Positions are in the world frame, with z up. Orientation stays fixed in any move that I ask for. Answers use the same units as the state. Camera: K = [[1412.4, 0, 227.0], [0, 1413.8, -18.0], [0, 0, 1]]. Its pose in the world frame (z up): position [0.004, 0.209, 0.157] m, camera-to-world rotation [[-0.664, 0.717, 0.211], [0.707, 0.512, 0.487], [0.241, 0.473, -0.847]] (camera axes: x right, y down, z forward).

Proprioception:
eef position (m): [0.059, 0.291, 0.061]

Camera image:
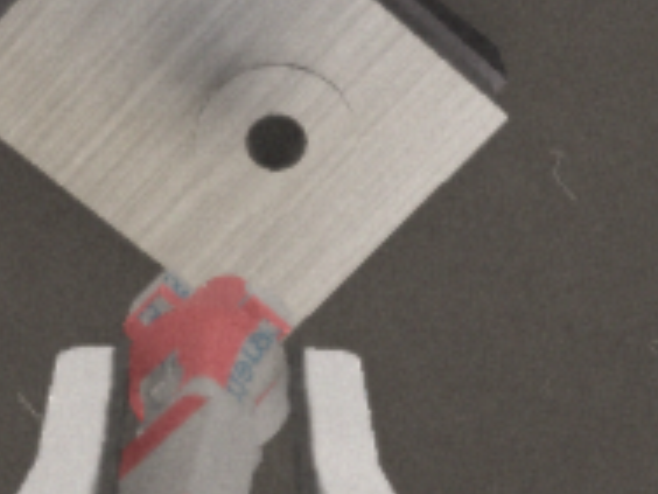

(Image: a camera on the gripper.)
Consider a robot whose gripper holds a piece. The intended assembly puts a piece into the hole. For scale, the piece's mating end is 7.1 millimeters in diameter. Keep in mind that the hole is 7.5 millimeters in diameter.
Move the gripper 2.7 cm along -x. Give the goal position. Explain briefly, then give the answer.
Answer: Now at [0.059, 0.291, 0.061]
Move by [-0.027, 0.000, 0.000]
x: 0.059 - 0.027 = 0.032
y: 0.291 + 0.000 = 0.291
z: 0.061 + 0.000 = 0.061
Answer: [0.032, 0.291, 0.061]
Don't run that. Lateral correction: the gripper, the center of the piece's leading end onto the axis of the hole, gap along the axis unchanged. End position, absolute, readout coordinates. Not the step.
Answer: [0.050, 0.291, 0.061]
